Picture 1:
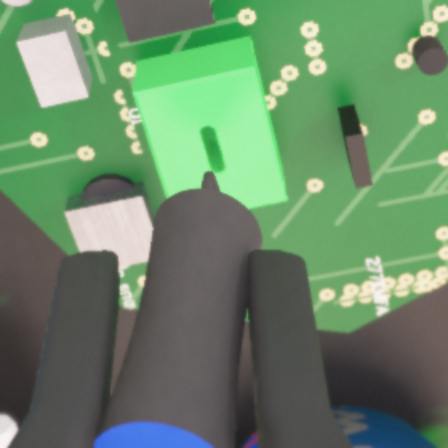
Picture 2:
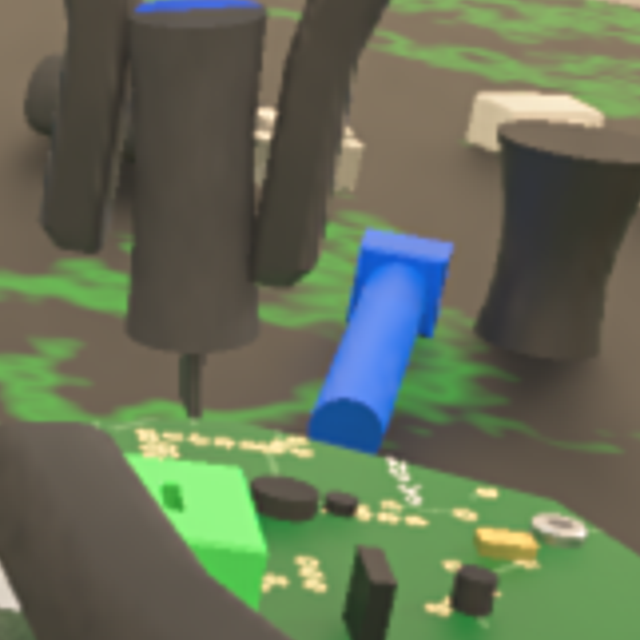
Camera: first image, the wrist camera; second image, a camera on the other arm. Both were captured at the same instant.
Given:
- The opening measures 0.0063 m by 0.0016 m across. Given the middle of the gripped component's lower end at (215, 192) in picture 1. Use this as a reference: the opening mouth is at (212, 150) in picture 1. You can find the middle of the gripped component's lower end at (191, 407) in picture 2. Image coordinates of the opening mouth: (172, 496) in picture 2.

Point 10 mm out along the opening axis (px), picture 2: (192, 383)
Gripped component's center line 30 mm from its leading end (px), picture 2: (196, 45)
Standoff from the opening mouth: 7.9 mm
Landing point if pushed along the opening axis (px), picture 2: (175, 496)
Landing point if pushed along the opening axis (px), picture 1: (214, 149)

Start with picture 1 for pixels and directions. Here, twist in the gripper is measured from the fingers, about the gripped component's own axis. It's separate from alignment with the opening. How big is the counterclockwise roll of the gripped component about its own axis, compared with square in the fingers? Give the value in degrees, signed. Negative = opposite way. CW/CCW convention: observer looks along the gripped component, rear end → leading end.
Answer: 17

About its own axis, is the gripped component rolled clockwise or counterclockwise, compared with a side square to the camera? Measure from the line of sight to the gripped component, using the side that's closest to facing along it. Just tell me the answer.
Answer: Counterclockwise

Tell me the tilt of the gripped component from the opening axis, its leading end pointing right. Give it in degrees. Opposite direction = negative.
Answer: 8

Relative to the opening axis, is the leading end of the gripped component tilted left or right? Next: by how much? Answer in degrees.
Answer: Right, 8°

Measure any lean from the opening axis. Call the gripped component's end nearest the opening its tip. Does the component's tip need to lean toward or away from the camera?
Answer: It needs to lean away from the camera.

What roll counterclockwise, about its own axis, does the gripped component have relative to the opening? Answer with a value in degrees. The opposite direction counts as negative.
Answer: 3

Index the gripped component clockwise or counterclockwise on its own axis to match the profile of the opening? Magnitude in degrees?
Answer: Clockwise, 3°
